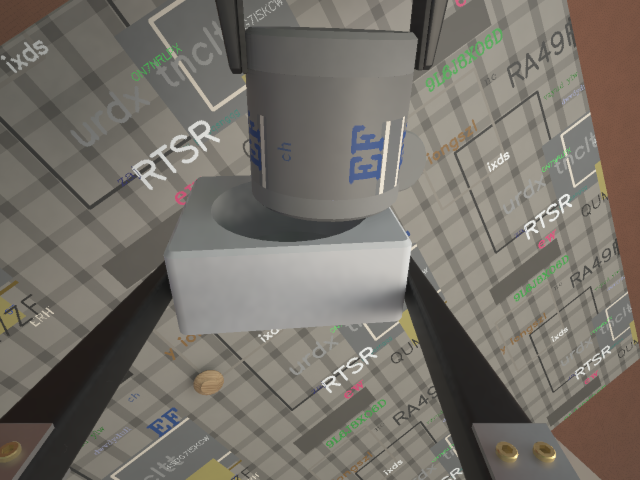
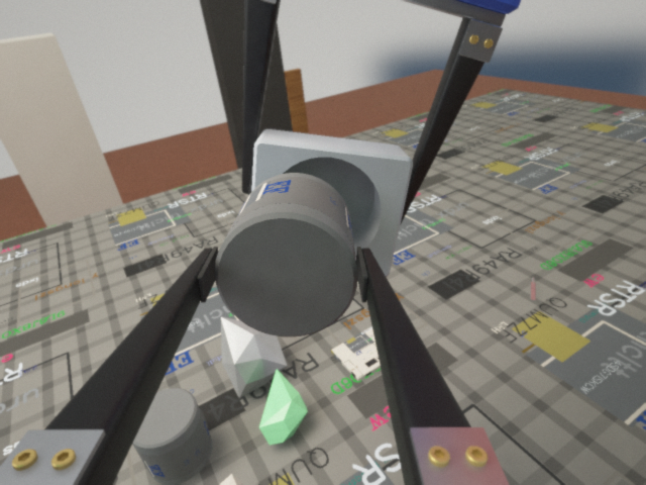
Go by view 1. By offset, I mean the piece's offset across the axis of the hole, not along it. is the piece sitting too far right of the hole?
yes
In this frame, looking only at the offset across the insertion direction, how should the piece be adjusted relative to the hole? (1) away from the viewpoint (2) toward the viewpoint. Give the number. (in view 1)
2
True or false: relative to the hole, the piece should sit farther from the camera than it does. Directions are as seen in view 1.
False
